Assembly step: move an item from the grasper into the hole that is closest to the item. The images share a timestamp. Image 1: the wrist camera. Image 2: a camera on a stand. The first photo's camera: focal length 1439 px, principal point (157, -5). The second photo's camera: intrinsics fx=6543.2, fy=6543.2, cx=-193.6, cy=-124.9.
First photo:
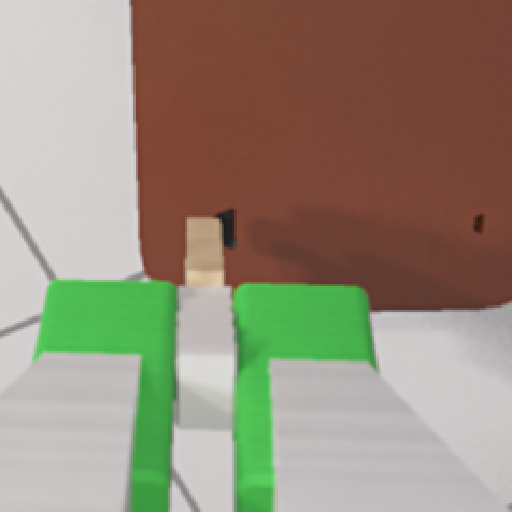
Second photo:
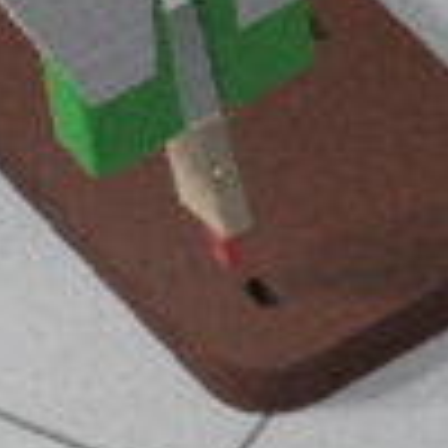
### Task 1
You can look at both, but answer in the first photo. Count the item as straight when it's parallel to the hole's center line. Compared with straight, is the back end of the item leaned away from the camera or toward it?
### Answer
Toward the camera

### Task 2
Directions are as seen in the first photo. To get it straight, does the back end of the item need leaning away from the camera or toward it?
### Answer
Away from the camera

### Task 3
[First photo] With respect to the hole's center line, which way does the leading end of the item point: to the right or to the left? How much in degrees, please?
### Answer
0°

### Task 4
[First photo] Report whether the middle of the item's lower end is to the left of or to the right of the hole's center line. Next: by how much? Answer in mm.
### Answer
2 mm left

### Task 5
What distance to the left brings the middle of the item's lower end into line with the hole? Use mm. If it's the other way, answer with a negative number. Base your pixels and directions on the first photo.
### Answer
-2

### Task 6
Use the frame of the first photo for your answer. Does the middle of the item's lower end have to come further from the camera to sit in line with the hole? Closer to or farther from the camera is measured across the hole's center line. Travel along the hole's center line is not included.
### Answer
Yes

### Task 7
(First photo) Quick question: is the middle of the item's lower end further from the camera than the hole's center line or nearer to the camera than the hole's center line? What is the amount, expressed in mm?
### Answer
2 mm nearer
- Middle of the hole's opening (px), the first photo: (225, 228)
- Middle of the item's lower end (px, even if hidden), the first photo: (202, 244)
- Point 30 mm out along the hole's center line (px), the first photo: (240, 443)
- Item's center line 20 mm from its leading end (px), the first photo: (204, 332)
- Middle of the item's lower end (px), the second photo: (228, 260)
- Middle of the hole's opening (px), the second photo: (261, 293)
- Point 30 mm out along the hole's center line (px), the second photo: (236, 71)
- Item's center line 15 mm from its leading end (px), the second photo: (195, 133)
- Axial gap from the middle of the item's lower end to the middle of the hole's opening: 5 mm
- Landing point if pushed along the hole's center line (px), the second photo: (232, 295)
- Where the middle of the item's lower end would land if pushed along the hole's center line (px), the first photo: (201, 216)

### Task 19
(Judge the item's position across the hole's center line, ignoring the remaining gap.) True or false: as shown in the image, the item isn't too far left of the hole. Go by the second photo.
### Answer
False

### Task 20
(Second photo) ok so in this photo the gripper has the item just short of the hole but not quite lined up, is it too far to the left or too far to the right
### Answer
too far to the left

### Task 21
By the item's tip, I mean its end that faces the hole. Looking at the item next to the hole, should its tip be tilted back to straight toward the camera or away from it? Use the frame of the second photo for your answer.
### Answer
Its tip should be tilted back away from the camera.
